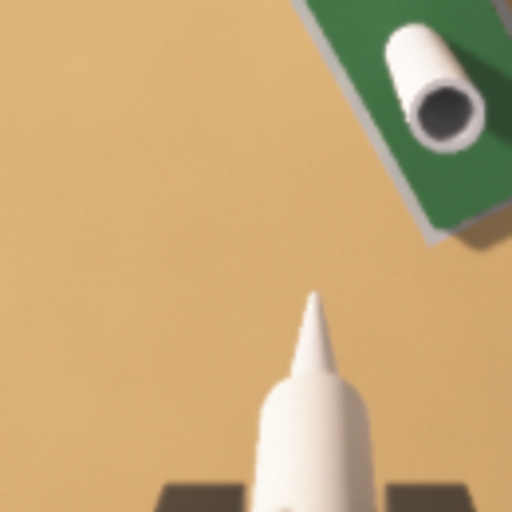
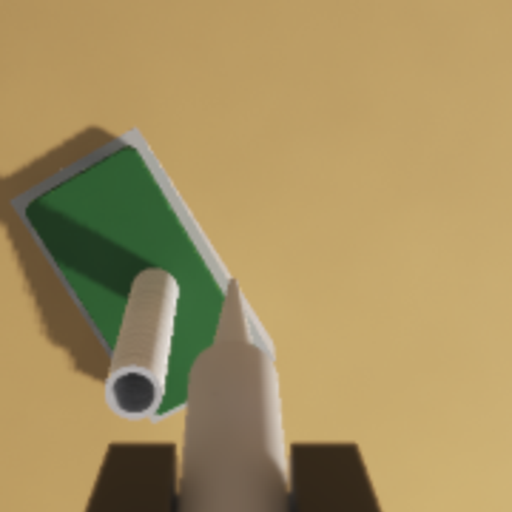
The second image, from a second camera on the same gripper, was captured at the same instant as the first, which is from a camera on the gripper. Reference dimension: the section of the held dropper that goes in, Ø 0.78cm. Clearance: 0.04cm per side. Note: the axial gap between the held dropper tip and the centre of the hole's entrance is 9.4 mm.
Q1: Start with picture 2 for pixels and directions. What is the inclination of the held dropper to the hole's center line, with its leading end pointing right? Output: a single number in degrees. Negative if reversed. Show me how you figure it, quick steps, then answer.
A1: Leading end at [233, 281]
50 mm back along its center line: [233, 389]
If it were straight, that would be at [232, 389]
The difference has a component of 0.3 px right
At about 7.18 px/mm, that's 0.3 / 7.18 = 0.0 mm
Its rear end leans asin(0.0 / 50) = 0° that way
=> 0

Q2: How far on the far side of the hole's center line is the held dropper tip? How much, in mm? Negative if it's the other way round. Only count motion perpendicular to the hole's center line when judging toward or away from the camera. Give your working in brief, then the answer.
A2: Leading end at [233, 281], hole at [133, 393]
Gap along the axis ≈ 9.4 mm
Pushed straight in, it lands at [233, 266]
Its miss has a component of 137.6 px closer to the camera
Scale that way ≈ 4.91 px/mm
Offset = 137.6 / 4.91 = 28.0 mm
=> -28.0

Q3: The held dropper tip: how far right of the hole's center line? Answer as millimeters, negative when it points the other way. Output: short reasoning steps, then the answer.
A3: Leading end at [233, 281], hole at [133, 393]
Gap along the axis ≈ 9.4 mm
Pushed straight in, it lands at [233, 266]
Its miss has a component of 83.7 px right
Scale that way ≈ 5.23 px/mm
Offset = 83.7 / 5.23 = 16.0 mm
=> +16.0
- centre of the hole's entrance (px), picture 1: [446, 114]
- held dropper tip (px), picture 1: [315, 296]
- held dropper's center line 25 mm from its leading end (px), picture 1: [315, 355]
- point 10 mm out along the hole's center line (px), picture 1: [453, 127]
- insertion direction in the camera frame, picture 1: [0.00, -0.45, 0.89]
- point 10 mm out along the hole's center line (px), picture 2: [129, 413]
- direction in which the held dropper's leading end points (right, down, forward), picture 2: [0.00, -0.45, 0.89]
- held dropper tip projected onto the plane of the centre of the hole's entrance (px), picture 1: [315, 278]

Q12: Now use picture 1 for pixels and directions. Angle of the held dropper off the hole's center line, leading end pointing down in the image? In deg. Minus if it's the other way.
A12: 0

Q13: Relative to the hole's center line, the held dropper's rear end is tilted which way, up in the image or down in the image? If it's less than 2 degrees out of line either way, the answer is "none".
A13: none
